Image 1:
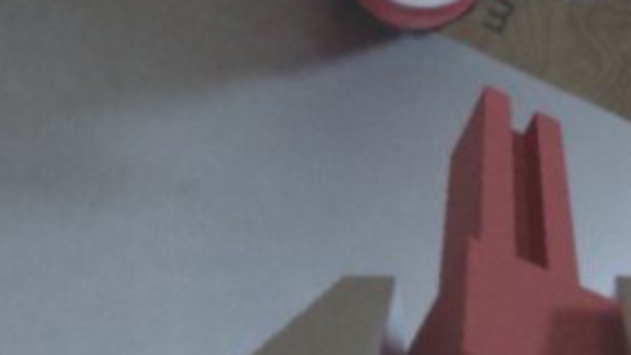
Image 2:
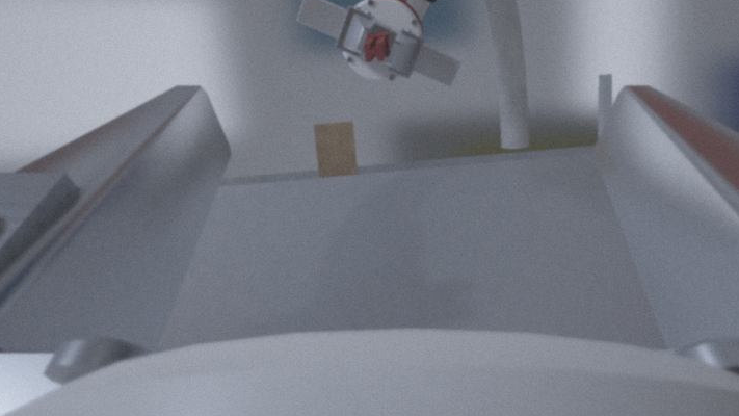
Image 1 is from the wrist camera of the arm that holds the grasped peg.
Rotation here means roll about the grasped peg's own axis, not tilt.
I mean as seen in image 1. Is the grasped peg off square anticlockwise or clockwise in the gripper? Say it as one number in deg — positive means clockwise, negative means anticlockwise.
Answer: 27
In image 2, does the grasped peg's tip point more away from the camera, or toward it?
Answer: toward
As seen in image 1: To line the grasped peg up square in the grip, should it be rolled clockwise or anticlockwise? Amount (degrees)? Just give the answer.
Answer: 27° anticlockwise
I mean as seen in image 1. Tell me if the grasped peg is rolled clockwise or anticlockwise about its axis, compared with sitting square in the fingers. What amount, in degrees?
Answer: 27° clockwise
